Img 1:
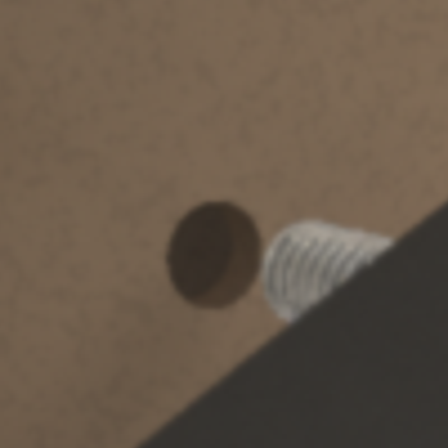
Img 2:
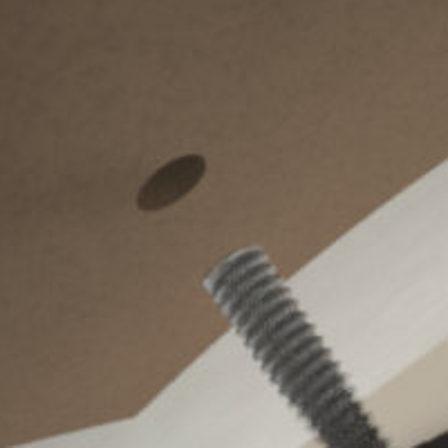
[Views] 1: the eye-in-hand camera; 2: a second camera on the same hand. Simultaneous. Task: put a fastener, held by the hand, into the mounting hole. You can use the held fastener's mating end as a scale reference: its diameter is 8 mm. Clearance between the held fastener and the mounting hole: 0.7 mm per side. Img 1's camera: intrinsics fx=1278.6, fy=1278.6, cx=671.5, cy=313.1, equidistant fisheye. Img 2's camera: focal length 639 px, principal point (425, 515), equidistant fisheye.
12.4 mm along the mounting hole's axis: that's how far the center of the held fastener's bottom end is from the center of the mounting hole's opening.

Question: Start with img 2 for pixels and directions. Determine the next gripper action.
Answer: Swing the fastener's back end 2 degrees right, pivoting on its tip. Shift the fastener 0.12 cm to the near side. Then guide it straight in.
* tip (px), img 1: (301, 270)
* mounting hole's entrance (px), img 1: (215, 255)
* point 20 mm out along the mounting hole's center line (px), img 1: (339, 288)
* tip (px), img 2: (231, 264)
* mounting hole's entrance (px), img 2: (172, 183)
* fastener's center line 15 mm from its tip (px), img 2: (304, 371)
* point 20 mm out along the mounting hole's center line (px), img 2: (268, 312)
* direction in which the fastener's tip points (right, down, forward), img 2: [-0.56, -0.81, -0.17]
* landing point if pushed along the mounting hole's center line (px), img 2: (174, 188)
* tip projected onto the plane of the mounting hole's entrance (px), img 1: (228, 251)
